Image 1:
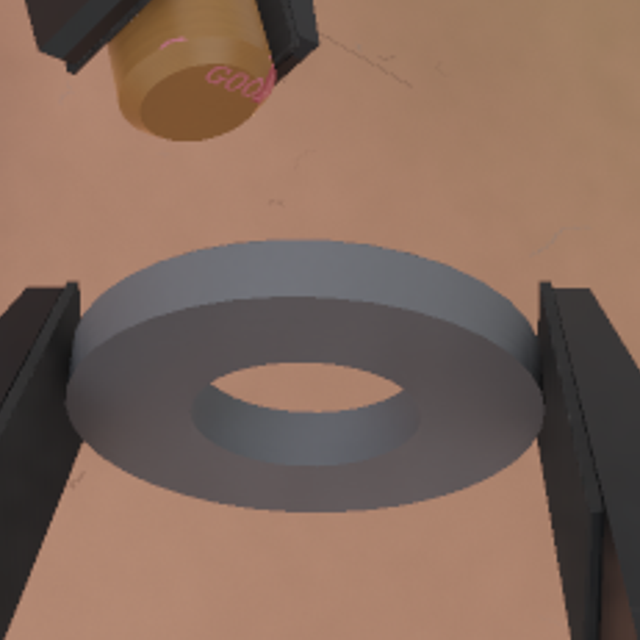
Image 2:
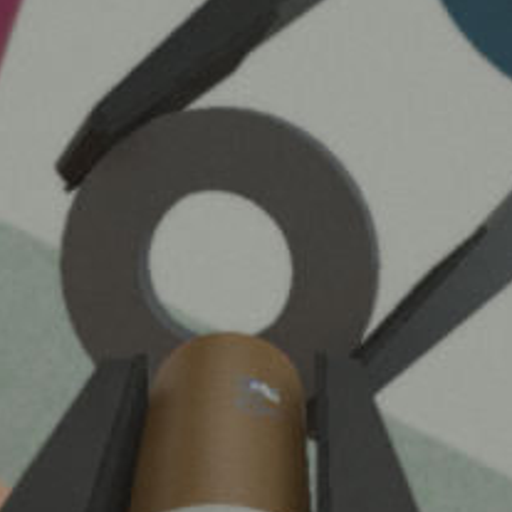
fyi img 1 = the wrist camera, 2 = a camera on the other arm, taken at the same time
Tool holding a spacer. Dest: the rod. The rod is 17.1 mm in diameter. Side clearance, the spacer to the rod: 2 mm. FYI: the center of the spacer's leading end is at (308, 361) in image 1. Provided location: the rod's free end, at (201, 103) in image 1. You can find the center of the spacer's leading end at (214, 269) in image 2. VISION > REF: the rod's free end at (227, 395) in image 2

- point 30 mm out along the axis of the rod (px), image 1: (260, 348)
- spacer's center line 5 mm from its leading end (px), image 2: (222, 264)
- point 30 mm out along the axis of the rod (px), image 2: (232, 299)
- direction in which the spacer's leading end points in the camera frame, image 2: [-0.17, 0.06, -0.98]
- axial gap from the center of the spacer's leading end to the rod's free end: 33 mm
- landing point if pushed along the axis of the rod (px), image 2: (204, 369)
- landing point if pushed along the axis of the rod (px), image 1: (237, 93)
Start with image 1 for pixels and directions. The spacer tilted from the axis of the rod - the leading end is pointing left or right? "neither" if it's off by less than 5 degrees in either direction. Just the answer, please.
right
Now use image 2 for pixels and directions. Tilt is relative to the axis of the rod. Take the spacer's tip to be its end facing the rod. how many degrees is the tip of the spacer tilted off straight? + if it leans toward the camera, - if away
+10°
